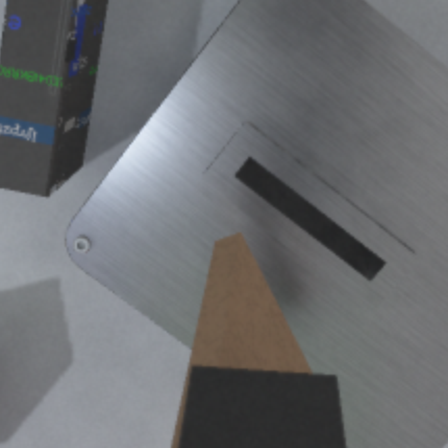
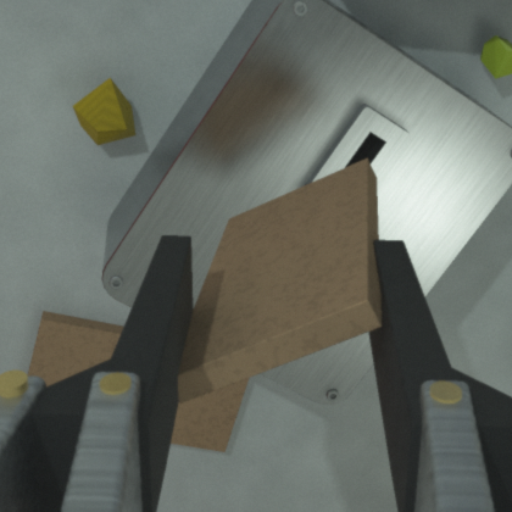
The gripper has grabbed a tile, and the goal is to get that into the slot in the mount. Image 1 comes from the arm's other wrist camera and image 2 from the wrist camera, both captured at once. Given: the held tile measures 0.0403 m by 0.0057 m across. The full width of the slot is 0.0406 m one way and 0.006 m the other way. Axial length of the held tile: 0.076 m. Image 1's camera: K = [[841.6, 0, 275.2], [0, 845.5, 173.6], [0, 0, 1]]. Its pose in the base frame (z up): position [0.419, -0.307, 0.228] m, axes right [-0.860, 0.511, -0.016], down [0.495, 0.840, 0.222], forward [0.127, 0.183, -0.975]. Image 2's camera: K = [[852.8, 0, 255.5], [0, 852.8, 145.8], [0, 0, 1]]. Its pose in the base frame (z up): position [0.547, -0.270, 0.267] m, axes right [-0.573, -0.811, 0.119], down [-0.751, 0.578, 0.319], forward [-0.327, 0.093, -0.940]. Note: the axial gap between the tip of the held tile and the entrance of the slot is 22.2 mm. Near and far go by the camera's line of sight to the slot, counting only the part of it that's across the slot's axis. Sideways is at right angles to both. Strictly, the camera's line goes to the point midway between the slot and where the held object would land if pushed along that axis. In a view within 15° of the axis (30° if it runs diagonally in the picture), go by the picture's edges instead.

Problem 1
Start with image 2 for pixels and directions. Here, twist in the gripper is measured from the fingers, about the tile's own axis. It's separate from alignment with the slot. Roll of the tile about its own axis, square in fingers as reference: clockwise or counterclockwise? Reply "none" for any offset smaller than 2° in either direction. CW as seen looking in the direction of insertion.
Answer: counterclockwise
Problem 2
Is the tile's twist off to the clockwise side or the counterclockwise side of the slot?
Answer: clockwise
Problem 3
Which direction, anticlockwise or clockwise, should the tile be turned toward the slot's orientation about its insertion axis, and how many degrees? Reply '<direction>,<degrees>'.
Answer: anticlockwise,29
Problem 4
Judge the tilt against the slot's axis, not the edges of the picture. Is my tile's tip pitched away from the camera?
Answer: Yes.
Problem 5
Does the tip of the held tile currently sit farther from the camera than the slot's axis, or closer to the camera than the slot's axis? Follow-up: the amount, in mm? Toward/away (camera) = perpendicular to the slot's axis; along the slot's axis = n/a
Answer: closer, 13.9 mm
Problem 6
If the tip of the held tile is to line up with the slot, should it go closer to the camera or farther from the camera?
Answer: farther
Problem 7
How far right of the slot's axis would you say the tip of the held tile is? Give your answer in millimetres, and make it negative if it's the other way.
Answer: -9.5
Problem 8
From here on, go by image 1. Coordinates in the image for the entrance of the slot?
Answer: (311, 219)
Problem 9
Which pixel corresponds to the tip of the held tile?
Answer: (268, 313)
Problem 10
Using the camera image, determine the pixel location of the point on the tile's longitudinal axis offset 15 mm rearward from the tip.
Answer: (264, 359)
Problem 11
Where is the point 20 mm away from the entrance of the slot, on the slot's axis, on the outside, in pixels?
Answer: (313, 246)
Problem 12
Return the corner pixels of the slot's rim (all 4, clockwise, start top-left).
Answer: (249, 155), (387, 262), (370, 281), (233, 176)
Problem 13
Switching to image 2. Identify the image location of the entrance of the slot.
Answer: (337, 193)
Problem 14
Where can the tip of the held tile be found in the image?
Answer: (301, 198)
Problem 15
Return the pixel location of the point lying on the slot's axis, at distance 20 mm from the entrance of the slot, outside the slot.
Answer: (353, 221)
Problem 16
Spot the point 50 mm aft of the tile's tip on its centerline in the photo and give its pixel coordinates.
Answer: (284, 286)
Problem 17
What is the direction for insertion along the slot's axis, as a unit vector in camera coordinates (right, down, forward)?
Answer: [-0.12, -0.32, 0.94]
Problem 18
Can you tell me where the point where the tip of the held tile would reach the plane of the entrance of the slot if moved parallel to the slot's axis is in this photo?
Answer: (288, 168)
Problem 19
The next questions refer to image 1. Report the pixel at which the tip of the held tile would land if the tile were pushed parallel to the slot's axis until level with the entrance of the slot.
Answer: (270, 277)
